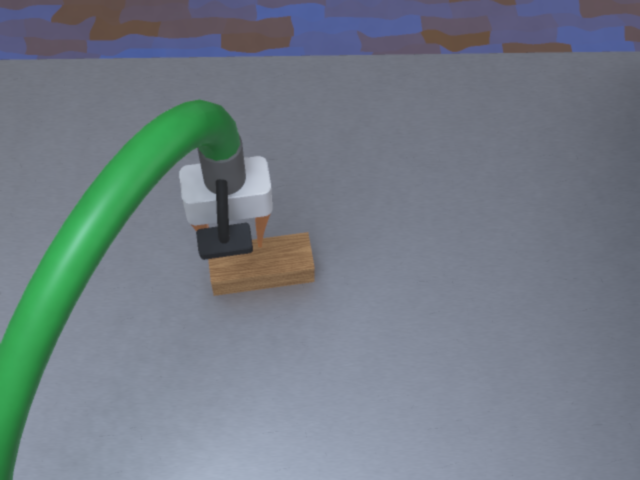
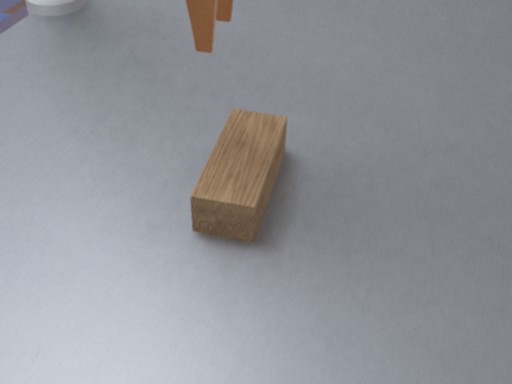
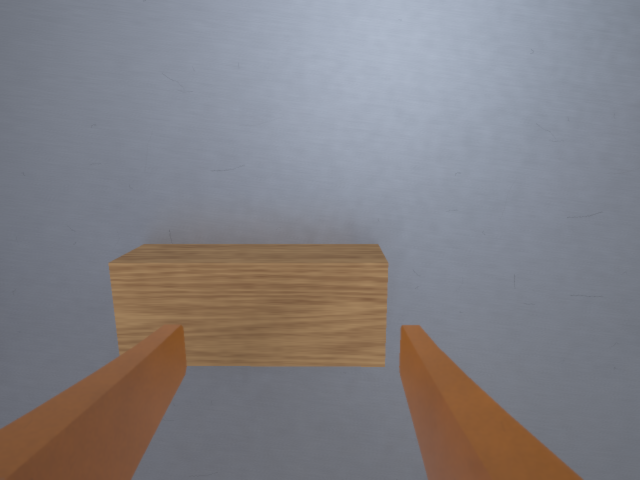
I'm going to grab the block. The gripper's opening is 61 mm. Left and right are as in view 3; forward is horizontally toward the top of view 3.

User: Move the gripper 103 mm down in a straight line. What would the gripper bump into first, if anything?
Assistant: Nothing
